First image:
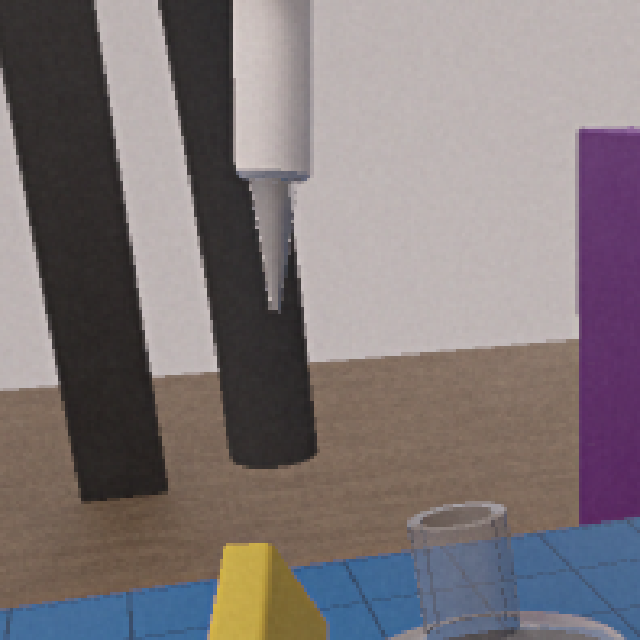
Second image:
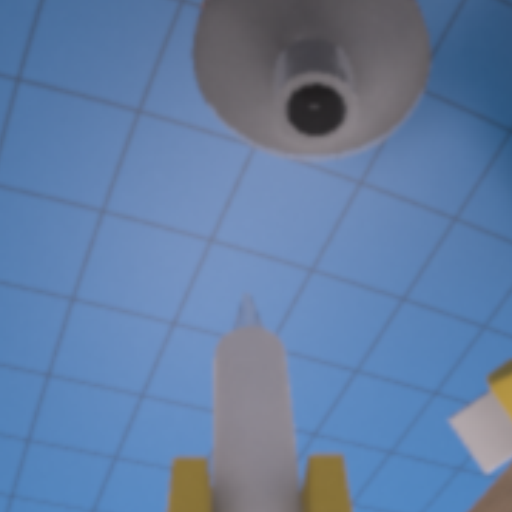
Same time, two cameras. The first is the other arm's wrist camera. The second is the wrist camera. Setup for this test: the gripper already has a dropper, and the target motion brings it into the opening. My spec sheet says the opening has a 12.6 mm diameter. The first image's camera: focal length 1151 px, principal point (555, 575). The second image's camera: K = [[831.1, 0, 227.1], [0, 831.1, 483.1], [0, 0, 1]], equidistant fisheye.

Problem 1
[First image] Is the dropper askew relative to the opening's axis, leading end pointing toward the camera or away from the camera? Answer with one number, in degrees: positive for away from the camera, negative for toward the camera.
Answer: -2

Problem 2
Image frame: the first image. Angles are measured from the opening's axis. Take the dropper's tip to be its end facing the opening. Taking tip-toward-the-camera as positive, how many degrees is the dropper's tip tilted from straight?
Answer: 2 degrees

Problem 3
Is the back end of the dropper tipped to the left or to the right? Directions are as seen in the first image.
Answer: right

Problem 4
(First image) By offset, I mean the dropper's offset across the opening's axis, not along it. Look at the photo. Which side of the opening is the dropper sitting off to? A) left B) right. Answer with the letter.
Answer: A

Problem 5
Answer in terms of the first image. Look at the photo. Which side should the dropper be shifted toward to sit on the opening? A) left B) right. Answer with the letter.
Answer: B
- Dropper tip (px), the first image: (275, 310)
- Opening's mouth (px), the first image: (456, 516)
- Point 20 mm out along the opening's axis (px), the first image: (439, 401)
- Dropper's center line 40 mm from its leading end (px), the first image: (272, 40)
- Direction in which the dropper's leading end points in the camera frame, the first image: [-0.05, 0.97, 0.25]
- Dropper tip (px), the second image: (246, 296)
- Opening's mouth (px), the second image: (315, 110)
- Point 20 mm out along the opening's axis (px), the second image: (318, 154)
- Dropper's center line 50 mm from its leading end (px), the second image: (255, 473)
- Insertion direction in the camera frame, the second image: [0.06, -0.77, 0.63]
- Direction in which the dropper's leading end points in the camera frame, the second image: [0.00, -0.66, 0.75]
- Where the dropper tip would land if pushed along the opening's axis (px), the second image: (253, 190)
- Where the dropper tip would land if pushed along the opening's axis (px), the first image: (318, 538)

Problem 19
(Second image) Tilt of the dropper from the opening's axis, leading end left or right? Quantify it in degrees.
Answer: Left, 4°

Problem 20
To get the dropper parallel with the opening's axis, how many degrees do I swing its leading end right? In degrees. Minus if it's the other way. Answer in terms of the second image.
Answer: 4
